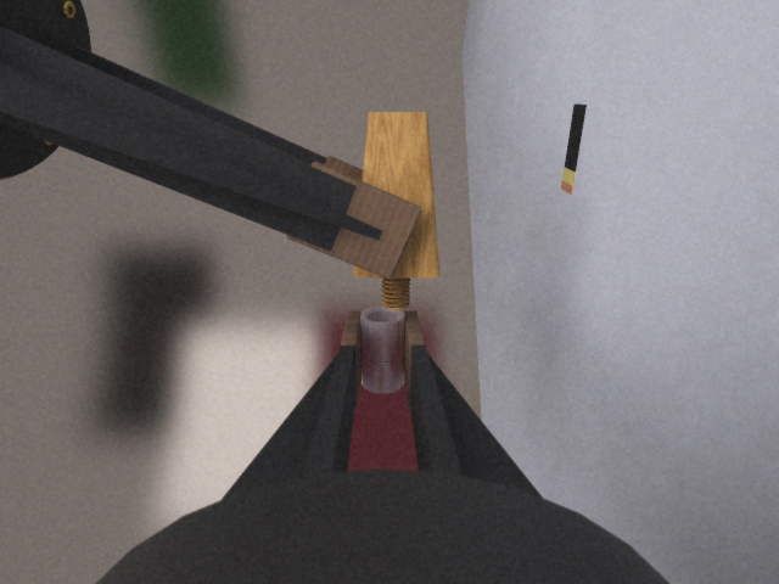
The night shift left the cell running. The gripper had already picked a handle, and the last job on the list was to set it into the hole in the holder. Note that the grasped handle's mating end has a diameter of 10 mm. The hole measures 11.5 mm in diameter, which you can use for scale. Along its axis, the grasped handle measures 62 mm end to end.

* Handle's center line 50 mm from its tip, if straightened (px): (397, 155)
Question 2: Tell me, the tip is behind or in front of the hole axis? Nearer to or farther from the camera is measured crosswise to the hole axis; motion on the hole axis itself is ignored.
In front
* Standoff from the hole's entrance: 5 mm
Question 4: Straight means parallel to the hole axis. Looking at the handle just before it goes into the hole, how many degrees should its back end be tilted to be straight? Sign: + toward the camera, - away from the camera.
+3°
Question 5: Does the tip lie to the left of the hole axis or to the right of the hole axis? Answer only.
Right
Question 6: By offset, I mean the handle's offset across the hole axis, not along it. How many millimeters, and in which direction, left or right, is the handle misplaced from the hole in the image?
5 mm, right
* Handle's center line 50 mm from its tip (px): (397, 155)
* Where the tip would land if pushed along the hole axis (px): (395, 318)
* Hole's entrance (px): (382, 314)
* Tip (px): (395, 305)
